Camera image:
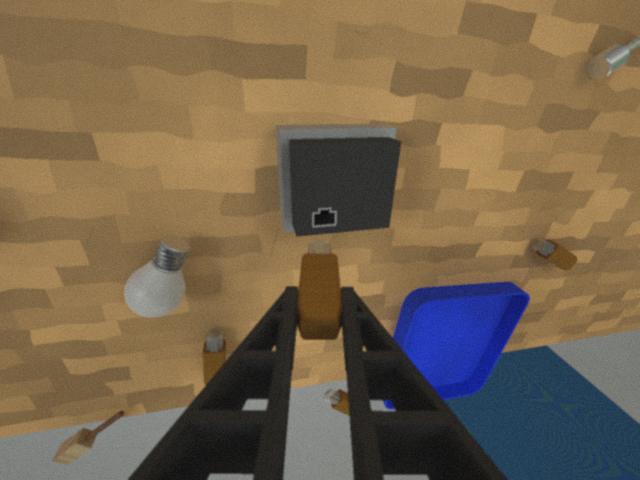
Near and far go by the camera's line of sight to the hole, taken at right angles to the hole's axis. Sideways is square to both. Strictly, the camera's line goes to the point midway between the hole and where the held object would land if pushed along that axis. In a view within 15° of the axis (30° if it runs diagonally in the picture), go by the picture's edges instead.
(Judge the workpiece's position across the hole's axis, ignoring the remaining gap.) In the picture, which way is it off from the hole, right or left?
left
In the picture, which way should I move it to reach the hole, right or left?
right
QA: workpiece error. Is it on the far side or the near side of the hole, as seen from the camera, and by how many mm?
Far side, 6.0 mm
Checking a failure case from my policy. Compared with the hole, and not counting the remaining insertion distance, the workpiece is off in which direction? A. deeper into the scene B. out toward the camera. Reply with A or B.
A
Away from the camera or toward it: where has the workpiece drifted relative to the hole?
Away from it
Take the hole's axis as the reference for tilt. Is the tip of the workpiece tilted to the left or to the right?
The tip is tilted to the right.
